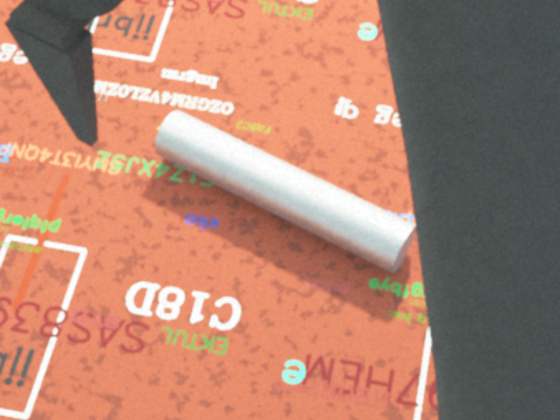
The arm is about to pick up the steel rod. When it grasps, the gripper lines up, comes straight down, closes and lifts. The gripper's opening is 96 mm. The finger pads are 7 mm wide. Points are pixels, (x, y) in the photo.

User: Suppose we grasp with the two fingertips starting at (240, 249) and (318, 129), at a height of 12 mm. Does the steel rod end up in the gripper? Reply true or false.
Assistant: true
